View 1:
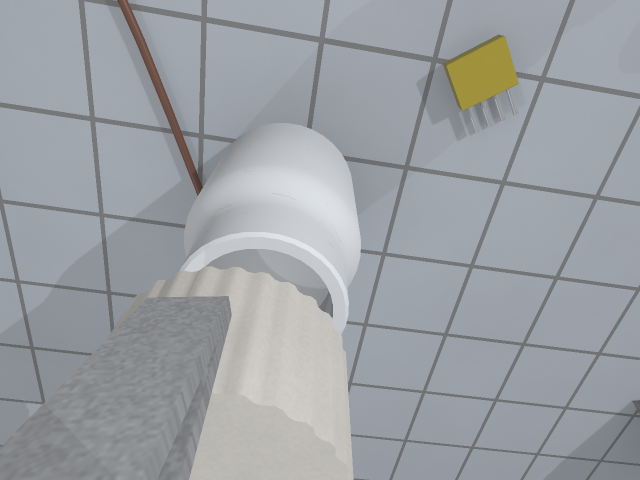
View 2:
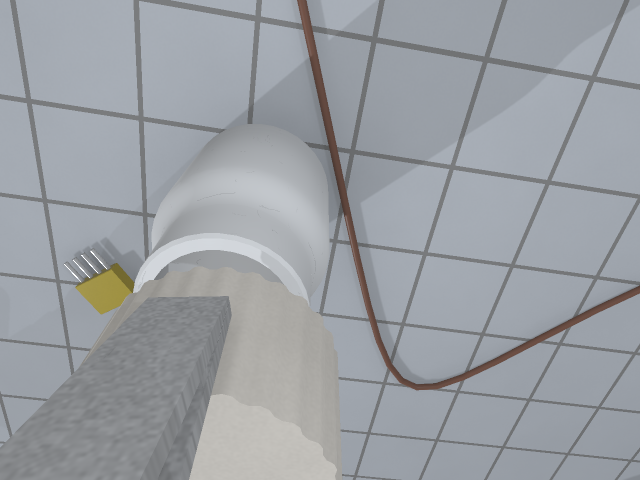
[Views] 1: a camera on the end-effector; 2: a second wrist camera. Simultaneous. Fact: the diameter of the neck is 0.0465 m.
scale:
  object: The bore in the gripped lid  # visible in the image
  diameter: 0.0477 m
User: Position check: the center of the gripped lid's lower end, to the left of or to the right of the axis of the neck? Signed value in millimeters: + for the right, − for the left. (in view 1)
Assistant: -4

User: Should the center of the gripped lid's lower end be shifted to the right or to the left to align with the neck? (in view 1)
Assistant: Right

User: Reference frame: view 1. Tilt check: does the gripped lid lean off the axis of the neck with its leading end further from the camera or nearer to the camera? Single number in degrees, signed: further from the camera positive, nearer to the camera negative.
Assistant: 0

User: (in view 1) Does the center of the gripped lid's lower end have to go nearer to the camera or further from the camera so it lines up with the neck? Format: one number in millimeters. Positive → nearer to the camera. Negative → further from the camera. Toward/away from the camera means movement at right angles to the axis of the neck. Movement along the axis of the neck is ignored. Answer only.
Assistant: 1

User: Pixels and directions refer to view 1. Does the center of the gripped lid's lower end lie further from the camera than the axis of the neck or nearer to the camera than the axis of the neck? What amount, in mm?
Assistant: Further, 1 mm

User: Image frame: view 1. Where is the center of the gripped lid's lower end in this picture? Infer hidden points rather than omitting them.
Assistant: [232, 362]

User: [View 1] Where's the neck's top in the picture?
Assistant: [261, 311]

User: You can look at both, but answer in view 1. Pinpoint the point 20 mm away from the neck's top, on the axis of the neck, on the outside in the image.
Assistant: [250, 366]

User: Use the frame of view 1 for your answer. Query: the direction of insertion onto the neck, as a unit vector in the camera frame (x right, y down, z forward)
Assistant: [-0.01, -0.49, 0.87]

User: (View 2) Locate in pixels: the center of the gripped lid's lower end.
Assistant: [224, 362]

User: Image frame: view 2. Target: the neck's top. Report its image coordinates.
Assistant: [221, 312]

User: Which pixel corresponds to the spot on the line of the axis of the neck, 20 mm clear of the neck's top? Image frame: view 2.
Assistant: [204, 367]

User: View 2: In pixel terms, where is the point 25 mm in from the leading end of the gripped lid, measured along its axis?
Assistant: [197, 462]

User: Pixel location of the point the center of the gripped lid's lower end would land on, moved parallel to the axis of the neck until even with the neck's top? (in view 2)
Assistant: [237, 311]

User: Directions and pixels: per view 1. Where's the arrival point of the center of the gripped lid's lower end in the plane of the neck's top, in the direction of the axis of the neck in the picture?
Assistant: [245, 311]
